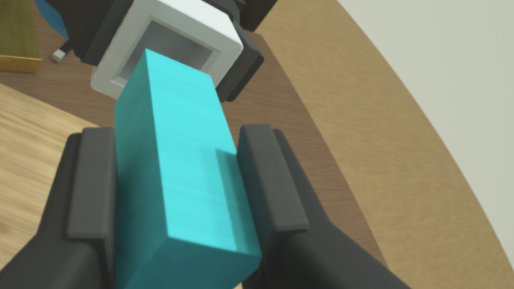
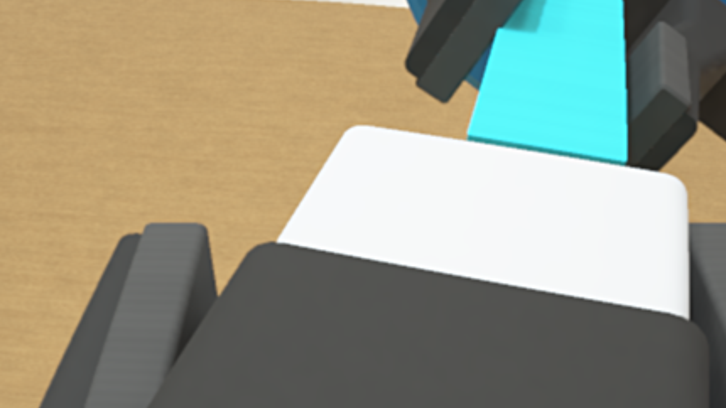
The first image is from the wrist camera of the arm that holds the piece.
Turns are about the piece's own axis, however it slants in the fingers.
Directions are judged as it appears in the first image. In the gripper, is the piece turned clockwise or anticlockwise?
Clockwise
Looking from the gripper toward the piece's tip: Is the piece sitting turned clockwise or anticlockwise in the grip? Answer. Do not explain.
Clockwise
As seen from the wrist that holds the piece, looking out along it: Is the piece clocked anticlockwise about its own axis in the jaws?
No
